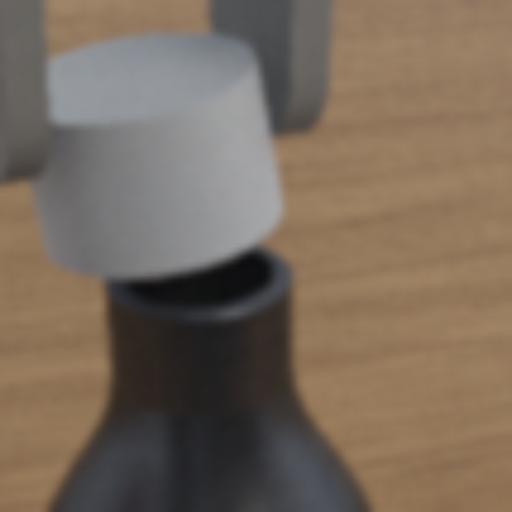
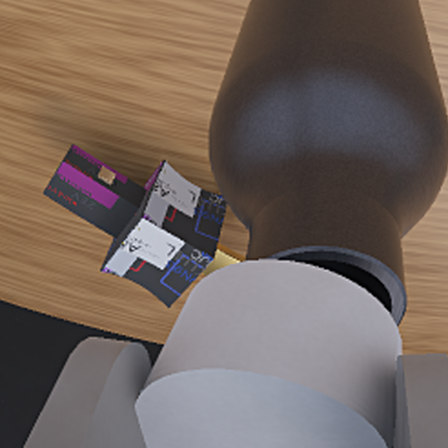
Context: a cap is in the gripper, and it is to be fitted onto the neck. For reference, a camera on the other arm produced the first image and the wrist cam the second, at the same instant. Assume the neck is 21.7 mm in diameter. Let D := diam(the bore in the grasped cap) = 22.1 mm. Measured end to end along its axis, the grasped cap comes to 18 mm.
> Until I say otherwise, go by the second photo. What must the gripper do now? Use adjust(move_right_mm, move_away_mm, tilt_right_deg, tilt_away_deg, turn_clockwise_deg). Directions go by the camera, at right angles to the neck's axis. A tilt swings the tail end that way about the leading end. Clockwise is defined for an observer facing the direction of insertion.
adjust(3.7, 0.1, 7, 4, 0)
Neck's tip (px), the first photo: (198, 273)
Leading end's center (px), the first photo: (164, 227)
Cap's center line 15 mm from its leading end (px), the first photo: (138, 101)
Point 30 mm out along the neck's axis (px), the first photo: (187, 21)
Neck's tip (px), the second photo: (322, 307)
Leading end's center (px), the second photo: (290, 340)
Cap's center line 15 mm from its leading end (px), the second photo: (264, 431)
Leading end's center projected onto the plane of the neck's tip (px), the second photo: (293, 304)
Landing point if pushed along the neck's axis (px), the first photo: (166, 277)

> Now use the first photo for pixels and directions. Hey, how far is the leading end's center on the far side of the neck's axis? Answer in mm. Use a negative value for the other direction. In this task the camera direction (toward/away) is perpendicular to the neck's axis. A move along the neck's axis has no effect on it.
-1
